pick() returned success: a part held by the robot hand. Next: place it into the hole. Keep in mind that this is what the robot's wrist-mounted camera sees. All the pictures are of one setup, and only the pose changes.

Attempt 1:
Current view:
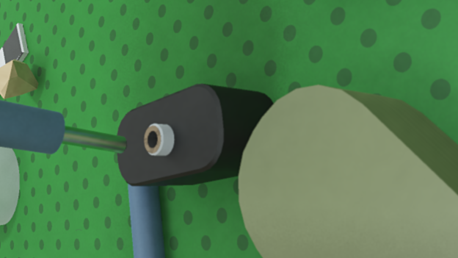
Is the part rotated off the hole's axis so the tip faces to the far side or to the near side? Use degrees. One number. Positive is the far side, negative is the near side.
1
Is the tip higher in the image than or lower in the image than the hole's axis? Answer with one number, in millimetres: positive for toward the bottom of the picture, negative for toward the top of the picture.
1.7
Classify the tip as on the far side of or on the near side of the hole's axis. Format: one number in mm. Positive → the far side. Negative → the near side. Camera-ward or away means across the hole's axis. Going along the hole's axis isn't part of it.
-0.3
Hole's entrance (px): (152, 139)

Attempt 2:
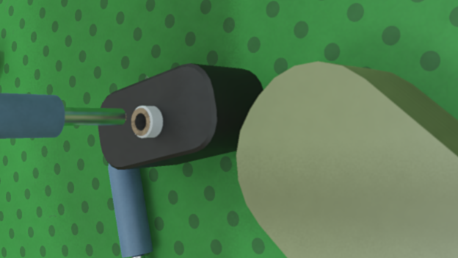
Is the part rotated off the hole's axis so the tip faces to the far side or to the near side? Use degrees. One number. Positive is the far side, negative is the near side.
-4
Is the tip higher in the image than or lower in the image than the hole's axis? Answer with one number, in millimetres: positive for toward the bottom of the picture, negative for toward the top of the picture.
-1.2
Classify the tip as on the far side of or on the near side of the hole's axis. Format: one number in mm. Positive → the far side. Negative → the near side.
0.9
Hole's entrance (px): (140, 121)

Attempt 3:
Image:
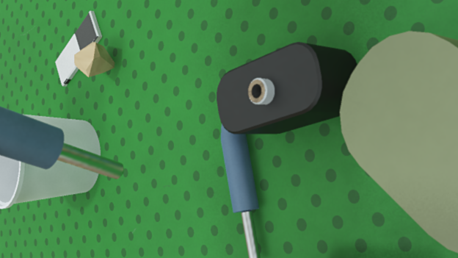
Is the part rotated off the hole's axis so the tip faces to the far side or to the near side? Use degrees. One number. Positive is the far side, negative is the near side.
0
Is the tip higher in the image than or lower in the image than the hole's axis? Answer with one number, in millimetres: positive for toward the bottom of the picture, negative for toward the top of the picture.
21.6
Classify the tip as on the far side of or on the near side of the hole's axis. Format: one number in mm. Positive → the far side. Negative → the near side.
-3.7
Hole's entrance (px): (256, 91)

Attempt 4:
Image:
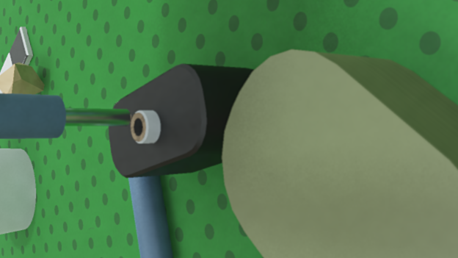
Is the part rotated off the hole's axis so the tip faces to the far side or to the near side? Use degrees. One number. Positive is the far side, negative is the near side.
3
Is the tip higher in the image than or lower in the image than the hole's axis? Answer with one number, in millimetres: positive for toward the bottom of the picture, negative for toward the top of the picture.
-2.2
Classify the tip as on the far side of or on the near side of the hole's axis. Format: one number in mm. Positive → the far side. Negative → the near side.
1.1
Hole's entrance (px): (138, 127)

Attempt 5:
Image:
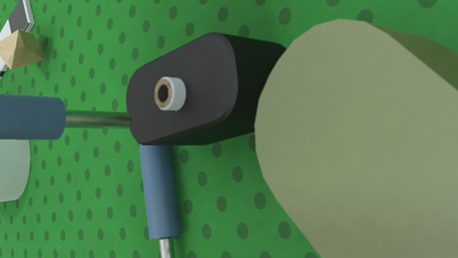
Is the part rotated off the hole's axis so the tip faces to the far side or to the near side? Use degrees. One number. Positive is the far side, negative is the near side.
0
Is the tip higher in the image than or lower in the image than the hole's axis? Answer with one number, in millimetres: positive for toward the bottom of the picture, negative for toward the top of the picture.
6.8
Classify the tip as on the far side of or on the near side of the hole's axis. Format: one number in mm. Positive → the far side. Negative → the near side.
5.4
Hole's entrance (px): (163, 93)

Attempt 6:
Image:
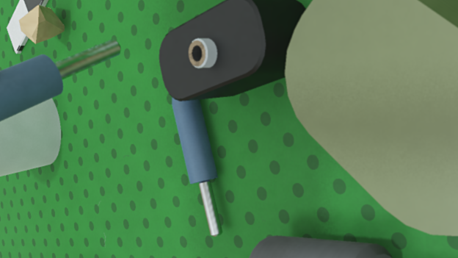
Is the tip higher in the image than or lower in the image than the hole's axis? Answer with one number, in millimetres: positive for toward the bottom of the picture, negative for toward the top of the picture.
-2.1
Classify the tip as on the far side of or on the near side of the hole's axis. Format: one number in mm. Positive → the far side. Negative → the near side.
-1.8
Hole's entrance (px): (197, 53)

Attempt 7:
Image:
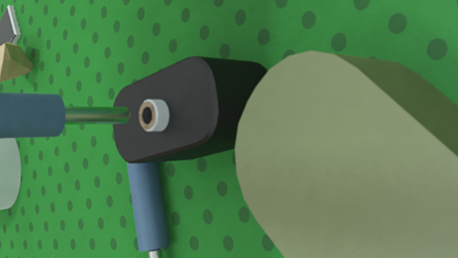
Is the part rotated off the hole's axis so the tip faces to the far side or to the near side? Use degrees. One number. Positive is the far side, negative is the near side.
0
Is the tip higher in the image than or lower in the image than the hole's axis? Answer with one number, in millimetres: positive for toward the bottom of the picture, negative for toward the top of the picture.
0.0
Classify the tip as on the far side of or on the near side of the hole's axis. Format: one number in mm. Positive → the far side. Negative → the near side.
0.0
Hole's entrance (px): (147, 115)

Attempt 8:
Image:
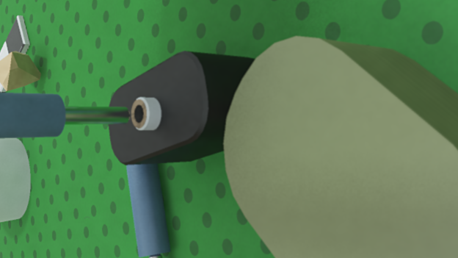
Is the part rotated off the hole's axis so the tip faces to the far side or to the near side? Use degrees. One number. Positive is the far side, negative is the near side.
3
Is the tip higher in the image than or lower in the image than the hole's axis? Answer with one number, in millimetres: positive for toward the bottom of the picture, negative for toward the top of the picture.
0.4
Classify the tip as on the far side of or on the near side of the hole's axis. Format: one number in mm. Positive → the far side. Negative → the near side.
1.5
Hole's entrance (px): (139, 113)
